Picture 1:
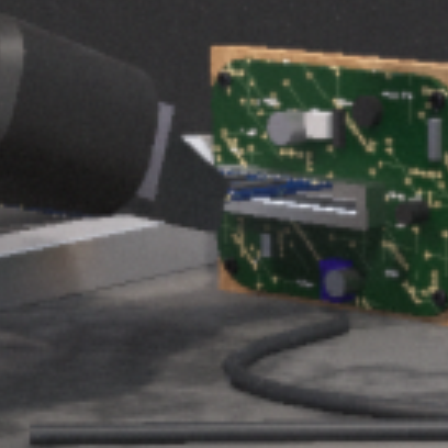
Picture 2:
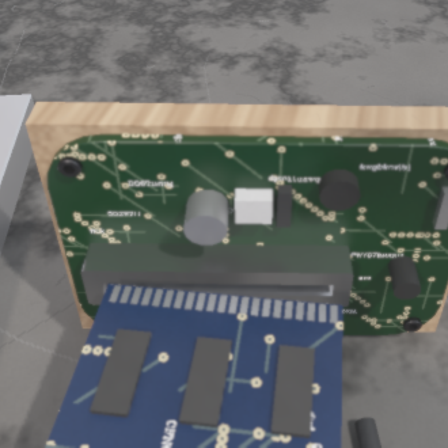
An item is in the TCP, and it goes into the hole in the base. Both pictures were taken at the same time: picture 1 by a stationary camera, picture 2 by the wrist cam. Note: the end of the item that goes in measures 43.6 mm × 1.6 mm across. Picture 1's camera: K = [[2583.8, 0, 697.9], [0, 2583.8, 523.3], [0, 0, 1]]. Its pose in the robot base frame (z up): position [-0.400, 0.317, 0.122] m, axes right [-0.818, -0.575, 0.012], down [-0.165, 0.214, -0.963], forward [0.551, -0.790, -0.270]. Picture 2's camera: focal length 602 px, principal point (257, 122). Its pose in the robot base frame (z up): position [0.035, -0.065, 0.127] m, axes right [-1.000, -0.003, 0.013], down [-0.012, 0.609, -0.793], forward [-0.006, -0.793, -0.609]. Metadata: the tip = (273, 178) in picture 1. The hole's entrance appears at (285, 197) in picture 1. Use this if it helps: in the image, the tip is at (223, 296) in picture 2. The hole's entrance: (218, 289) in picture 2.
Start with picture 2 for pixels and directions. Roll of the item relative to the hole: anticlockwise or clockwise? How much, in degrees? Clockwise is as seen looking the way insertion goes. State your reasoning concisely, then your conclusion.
Across its tip, its midline runs from (110, 285) to (340, 306)
Matched to the hole, that would run from (110, 283) to (340, 308)
So it's rolled about 1° anticlockwise
Final answer: Anticlockwise, 1 degree
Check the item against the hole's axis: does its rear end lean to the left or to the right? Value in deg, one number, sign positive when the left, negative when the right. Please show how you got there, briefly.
Tip at (223, 296)
20 mm back along its center line: (202, 401)
If it were straight, that would be at (217, 402)
The difference has a component of 14.6 px to the left
At about 6.33 px/mm, that's 14.6 / 6.33 = 2.3 mm
Its rear end leans asin(2.3 / 20) = 7° that way, so its tip points to the right
Final answer: 7
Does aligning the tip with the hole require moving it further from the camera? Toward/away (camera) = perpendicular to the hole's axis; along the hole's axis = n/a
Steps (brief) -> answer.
Picture 2: tip at (223, 296), hole at (218, 289)
Picture 1: tip at (273, 178), hole at (285, 197)
Let g be the gap along the axis, d the offset away from picture 2's camera, and s the offset to the right in picture 2
s ≈ 1.1 mm
In picture 2 it looks 1.1 mm out along the axis: 0.8 g + 0.6 d = 1.1
In picture 1 it looks -5.1 mm across the axis (down is positive): 0.96 d + 0.27 s = -5.1
Solving: g = 5.6 mm, d = -5.6 mm
Final answer: Yes
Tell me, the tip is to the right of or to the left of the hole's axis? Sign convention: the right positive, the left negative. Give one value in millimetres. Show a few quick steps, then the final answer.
Tip at (223, 296), hole at (218, 289)
Gap along the axis ≈ 5.6 mm
Pushed straight in, it lands at (224, 271)
Its miss has a component of 5.8 px to the right
Scale that way ≈ 5.14 px/mm
Offset = 5.8 / 5.14 = 1.1 mm
Final answer: 1.1
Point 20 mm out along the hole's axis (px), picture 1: (226, 207)
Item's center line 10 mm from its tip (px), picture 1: (240, 182)
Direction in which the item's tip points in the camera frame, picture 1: [0.67, -0.19, 0.72]
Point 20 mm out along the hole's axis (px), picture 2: (211, 386)
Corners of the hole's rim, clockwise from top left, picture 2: (104, 284), (330, 286), (329, 294), (106, 292)
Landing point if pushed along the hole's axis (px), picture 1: (289, 175)
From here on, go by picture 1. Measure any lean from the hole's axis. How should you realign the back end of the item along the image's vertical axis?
Tilt it down
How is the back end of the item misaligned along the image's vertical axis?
Tilted up
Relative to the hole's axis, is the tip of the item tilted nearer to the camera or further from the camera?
Nearer
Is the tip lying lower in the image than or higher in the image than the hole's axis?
Higher
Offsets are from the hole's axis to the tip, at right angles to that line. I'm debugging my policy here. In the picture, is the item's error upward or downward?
Upward
